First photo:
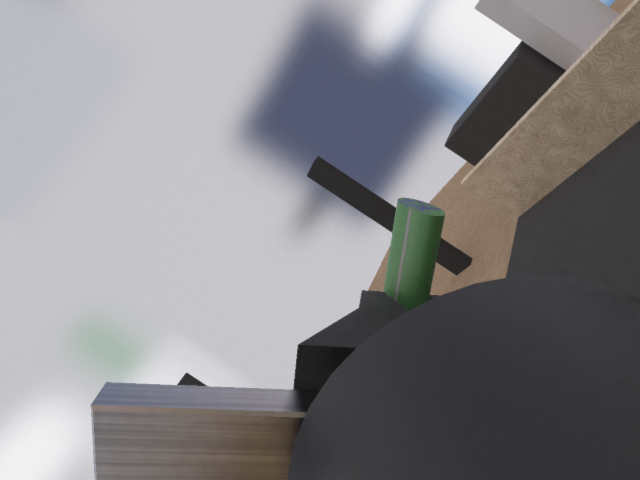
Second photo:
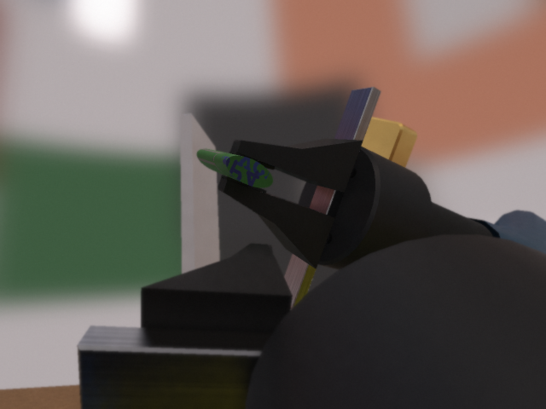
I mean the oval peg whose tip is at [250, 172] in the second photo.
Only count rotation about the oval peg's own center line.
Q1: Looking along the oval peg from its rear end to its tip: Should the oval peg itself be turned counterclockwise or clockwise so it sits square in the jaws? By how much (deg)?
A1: clockwise, 6°
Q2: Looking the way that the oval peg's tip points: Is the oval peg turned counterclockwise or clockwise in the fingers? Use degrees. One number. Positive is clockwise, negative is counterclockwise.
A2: -6
